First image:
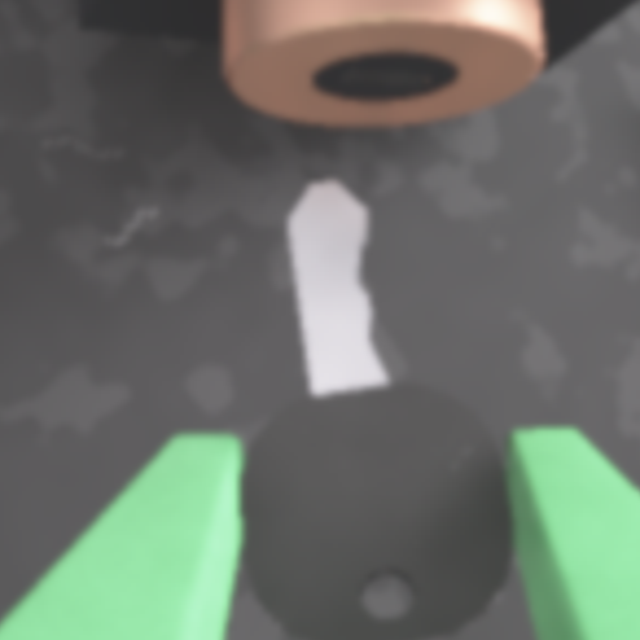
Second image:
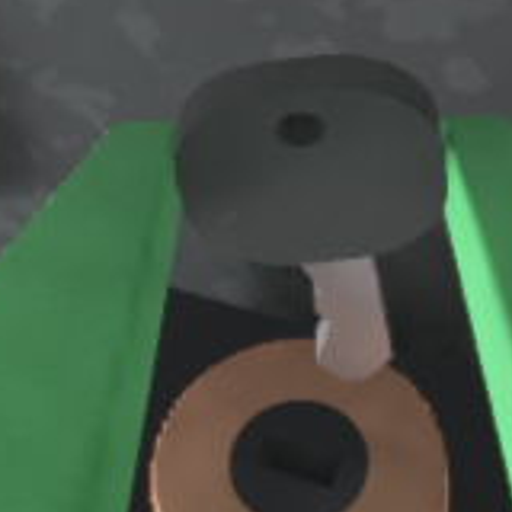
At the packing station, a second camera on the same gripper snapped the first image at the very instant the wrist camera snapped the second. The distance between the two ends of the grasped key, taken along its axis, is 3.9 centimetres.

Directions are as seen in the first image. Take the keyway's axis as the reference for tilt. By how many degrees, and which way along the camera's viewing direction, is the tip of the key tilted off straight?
7° away from the camera
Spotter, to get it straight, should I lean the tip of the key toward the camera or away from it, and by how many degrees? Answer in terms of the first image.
Toward the camera, 7°
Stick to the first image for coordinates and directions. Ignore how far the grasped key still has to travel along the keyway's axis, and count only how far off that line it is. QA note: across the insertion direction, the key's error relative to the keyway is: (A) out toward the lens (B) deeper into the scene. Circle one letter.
B
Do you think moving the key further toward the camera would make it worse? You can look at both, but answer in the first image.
No
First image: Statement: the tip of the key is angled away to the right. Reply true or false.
false
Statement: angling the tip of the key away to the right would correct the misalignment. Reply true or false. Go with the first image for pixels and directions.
true
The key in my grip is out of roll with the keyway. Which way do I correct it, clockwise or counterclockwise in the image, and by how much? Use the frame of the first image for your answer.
Clockwise, by 21°.
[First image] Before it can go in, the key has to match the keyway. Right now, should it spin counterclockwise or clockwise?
clockwise
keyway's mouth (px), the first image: [385, 77]
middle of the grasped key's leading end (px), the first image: [324, 188]
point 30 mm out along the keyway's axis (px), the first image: [404, 428]
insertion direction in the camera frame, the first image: [-0.05, -0.91, 0.41]
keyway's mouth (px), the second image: [298, 461]
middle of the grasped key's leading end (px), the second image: [356, 366]
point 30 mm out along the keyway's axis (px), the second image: [282, 223]
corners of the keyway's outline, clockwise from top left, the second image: [266, 435], [342, 459], [331, 488], [254, 464]
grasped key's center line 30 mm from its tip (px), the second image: [309, 154]
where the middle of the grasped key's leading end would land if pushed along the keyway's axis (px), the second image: [359, 430]
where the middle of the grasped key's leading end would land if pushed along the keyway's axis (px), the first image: [320, 91]
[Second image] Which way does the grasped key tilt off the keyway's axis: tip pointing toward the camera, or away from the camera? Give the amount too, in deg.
away, 7°
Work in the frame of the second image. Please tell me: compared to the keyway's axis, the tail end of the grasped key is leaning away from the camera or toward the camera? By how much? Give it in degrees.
toward, 7°
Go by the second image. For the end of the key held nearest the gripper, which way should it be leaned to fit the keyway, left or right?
right
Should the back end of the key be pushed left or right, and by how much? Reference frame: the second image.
Right, 6°
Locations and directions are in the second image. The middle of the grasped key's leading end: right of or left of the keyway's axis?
right
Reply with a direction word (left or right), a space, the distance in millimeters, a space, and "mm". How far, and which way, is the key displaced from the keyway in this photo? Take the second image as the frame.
right 6 mm
